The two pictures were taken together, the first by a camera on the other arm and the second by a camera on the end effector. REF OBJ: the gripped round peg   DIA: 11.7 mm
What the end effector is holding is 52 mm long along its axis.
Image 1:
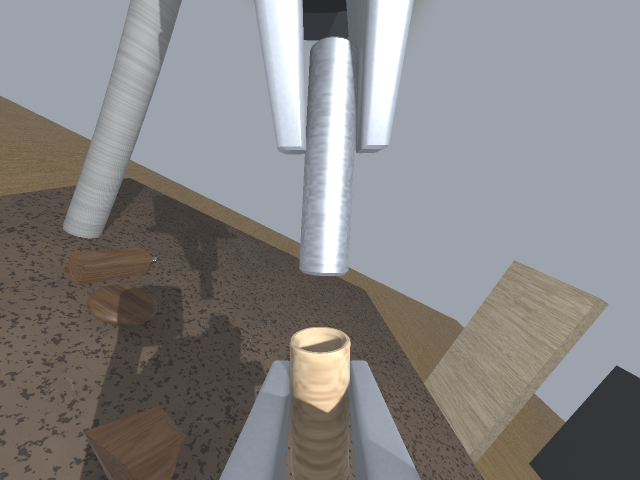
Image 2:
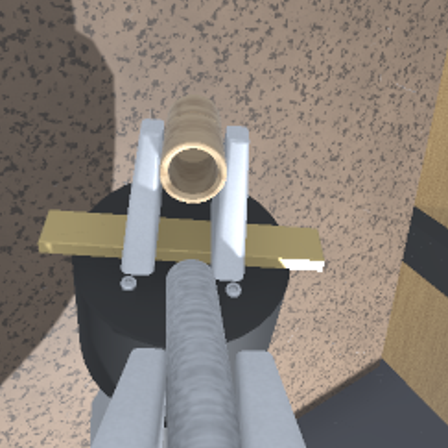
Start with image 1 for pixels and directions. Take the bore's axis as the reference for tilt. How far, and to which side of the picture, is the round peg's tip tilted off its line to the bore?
2.9° to the left

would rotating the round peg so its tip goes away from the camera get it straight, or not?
yes

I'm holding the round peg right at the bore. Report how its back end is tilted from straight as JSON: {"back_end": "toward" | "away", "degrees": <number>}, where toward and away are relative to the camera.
{"back_end": "away", "degrees": 4.9}

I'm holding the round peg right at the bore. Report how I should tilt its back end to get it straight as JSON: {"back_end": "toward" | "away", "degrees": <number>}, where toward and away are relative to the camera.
{"back_end": "toward", "degrees": 4.9}

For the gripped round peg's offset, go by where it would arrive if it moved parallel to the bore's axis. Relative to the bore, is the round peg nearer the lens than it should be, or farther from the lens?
Nearer

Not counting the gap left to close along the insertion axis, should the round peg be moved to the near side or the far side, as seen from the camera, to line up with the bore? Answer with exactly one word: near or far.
far

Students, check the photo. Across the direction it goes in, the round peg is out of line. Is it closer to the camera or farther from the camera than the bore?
Closer

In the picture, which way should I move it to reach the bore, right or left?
left

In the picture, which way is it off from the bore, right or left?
right

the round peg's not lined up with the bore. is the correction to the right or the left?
to the left
